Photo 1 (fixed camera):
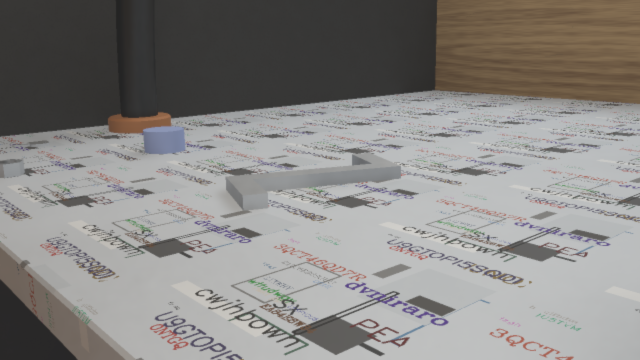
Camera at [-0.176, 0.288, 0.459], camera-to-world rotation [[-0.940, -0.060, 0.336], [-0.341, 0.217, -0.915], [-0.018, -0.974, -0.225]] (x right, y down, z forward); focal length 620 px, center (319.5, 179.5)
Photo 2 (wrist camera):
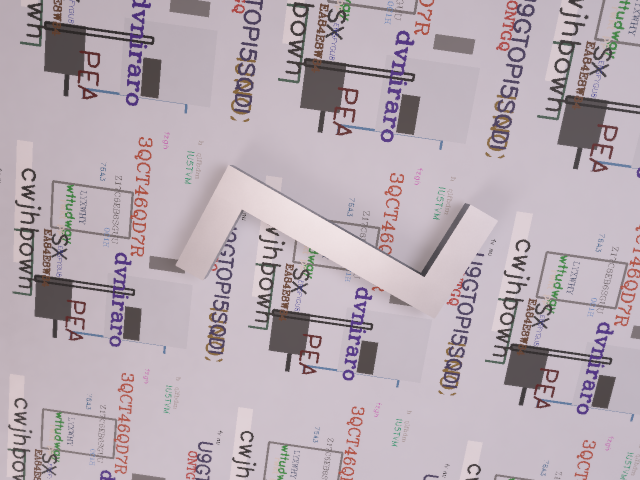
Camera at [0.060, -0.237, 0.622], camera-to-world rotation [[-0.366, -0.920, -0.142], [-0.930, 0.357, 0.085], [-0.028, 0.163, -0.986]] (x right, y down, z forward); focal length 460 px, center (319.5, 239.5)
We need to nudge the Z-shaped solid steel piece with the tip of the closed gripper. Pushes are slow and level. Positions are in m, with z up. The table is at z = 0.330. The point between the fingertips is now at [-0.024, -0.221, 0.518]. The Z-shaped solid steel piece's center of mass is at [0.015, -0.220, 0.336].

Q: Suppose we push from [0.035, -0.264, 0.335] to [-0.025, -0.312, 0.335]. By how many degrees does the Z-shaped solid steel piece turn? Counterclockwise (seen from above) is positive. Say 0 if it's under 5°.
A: -11
